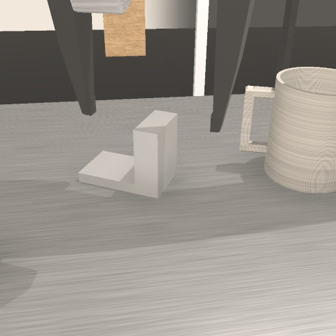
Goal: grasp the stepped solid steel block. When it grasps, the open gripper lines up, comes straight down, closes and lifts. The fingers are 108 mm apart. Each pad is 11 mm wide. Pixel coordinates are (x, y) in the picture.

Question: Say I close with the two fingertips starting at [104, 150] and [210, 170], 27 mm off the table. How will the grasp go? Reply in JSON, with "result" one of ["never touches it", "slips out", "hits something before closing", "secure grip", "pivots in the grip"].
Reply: {"result": "secure grip"}
